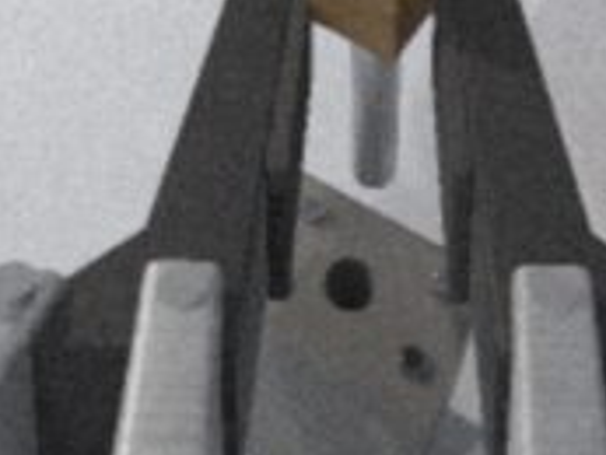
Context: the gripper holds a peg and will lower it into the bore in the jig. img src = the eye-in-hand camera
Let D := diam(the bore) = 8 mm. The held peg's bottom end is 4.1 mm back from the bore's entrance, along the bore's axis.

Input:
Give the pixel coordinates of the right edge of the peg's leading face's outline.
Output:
[397, 171]
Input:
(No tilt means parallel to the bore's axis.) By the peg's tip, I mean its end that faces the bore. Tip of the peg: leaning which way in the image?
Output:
Right
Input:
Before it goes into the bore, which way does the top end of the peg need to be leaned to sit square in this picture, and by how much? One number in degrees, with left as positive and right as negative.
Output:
-7°
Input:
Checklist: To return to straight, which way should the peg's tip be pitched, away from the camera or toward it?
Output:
The tip should be pitched 2° toward the camera.
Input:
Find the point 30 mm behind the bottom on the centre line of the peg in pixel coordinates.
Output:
[376, 39]
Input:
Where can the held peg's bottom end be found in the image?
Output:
[374, 167]
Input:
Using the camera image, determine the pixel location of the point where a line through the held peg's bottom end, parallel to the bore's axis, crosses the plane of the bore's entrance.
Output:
[370, 183]
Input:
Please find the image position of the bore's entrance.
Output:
[350, 284]
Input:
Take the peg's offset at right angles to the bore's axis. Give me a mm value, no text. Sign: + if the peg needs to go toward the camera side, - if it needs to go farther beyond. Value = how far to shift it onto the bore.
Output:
16.6
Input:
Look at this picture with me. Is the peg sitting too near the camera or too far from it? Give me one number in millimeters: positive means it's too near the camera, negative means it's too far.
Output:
-16.6 mm
